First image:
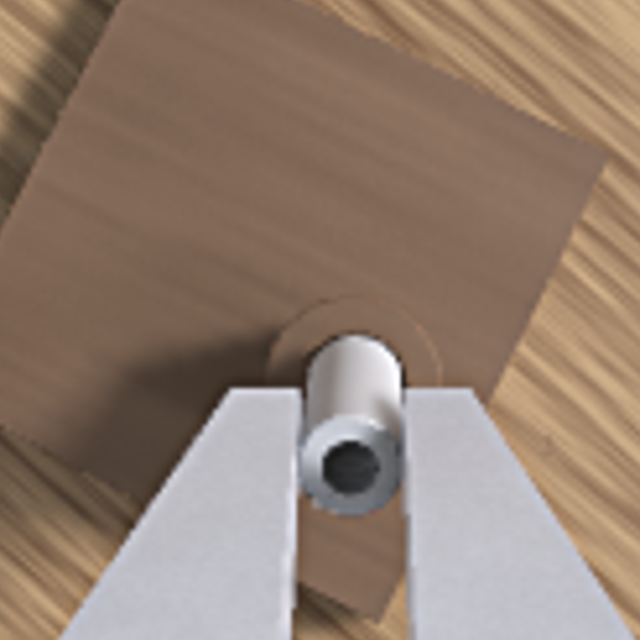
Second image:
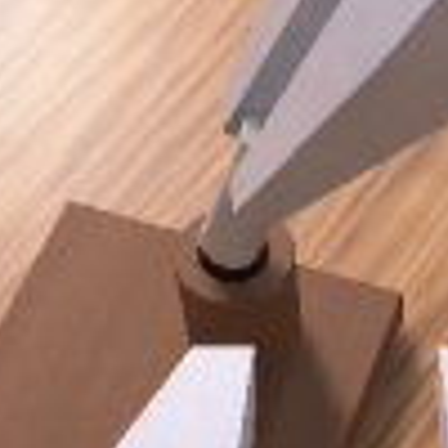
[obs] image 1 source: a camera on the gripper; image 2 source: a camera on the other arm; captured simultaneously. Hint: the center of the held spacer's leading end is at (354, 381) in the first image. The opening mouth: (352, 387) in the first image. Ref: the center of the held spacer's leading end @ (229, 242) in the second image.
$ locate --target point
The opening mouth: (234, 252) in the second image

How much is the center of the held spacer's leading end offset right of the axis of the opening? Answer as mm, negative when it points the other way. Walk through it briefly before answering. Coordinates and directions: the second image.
Leading end at (229, 242), opening at (234, 252)
Gap along the axis ≈ 3.1 mm
Pushed straight in, it lands at (230, 251)
Its miss has a component of 3.4 px left
Scale that way ≈ 5.16 px/mm
Offset = 3.4 / 5.16 = 0.7 mm
Answer: -0.7
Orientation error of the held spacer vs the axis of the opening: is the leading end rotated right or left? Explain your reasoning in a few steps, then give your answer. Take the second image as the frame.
Leading end at (229, 242)
10 mm back along its center line: (242, 211)
If it were straight, that would be at (224, 211)
The difference has a component of 18.0 px right
At about 5.35 px/mm, that's 18.0 / 5.35 = 3.4 mm
Its tail end leans asin(3.4 / 10) = 20° that way, so its leading end points left
Answer: Left
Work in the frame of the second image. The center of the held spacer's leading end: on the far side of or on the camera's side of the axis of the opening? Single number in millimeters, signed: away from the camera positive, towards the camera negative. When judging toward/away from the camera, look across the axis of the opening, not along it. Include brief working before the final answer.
Leading end at (229, 242), opening at (234, 252)
Gap along the axis ≈ 3.1 mm
Pushed straight in, it lands at (230, 251)
Its miss has a component of 1.6 px away from the camera
Scale that way ≈ 4.17 px/mm
Offset = 1.6 / 4.17 = 0.4 mm
Answer: 0.4
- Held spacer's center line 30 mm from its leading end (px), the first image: (350, 461)
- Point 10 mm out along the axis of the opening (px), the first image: (351, 384)
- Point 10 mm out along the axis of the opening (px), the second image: (229, 222)
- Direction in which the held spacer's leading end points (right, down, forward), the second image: [-0.32, 0.55, 0.77]
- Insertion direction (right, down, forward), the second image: [0.01, 0.55, 0.84]
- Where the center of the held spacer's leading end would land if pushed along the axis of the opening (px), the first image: (355, 381)
